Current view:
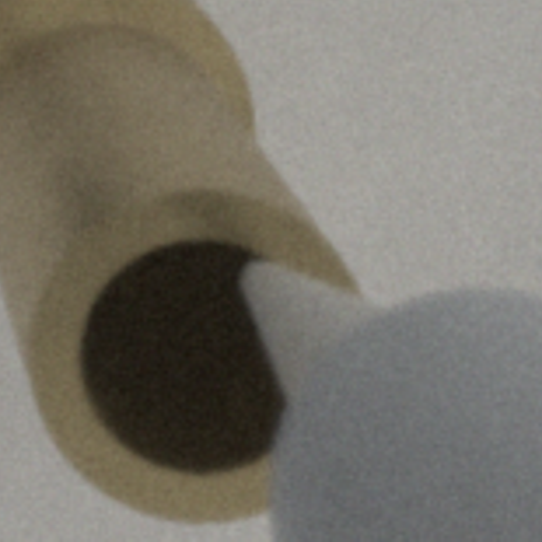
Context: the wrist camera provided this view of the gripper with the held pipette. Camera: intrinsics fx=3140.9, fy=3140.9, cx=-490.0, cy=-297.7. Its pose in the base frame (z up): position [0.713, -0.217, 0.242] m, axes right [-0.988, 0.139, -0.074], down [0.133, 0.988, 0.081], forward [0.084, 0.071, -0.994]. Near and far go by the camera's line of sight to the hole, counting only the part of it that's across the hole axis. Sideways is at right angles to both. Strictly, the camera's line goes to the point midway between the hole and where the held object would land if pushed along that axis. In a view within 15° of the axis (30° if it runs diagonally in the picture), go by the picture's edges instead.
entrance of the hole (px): [200, 357]
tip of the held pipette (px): [262, 281]
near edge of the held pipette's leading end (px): [252, 263]
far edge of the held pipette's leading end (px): [272, 299]
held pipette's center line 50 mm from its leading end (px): [461, 479]
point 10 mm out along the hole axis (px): [226, 408]
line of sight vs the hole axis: 18°
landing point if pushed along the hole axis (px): [257, 272]
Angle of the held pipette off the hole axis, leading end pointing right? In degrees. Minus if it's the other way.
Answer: -3
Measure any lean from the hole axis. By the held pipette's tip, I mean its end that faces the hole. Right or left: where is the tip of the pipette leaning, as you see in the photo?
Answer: left
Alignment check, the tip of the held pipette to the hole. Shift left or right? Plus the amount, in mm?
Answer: left, 5 mm
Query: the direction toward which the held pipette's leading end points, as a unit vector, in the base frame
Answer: [0.02, 0.09, -1.00]
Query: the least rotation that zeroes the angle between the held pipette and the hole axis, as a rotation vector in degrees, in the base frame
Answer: [-5, 1, 0]
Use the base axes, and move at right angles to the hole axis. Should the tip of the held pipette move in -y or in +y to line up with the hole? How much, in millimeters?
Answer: +y, 5 mm
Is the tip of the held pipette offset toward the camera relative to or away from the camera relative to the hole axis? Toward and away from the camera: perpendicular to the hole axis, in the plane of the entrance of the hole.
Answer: toward
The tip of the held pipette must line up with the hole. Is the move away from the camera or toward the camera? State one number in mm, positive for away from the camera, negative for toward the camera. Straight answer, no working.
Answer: +3
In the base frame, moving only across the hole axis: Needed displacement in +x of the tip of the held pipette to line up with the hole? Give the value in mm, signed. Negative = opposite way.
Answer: +4
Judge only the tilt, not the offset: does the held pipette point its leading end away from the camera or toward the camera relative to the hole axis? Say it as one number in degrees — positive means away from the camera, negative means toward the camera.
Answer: +5
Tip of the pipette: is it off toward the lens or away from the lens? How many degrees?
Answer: Away from the lens, 5°
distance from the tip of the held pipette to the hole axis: 6 mm
